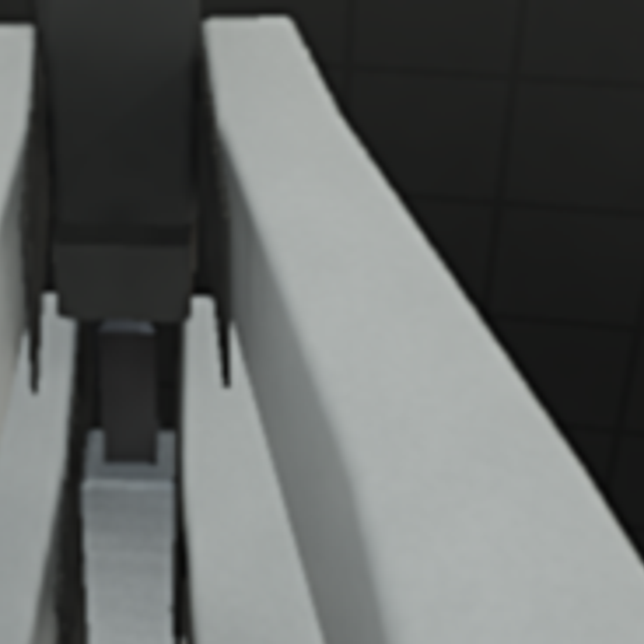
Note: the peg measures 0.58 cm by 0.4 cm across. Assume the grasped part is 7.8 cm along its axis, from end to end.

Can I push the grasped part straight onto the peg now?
Yes. It's lined up and straight, so push it straight on.
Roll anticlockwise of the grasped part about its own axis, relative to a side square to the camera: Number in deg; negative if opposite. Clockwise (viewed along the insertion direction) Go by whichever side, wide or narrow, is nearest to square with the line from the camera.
-4.8
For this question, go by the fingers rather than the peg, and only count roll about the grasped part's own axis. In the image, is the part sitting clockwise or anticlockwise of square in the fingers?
clockwise
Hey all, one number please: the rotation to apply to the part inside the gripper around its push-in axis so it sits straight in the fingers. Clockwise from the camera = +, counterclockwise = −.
-4.8°
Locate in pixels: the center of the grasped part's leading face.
[127, 285]
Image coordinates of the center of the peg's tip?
[127, 312]
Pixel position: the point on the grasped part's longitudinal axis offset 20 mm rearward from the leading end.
[122, 118]
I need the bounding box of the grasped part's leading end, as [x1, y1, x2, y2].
[55, 249, 194, 324]
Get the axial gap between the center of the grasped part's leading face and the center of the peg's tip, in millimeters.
3.4 mm
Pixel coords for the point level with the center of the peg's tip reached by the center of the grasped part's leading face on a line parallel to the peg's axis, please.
[127, 312]
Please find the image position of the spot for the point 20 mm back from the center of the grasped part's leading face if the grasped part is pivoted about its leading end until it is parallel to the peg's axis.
[121, 118]
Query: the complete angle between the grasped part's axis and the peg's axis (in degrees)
0.1°
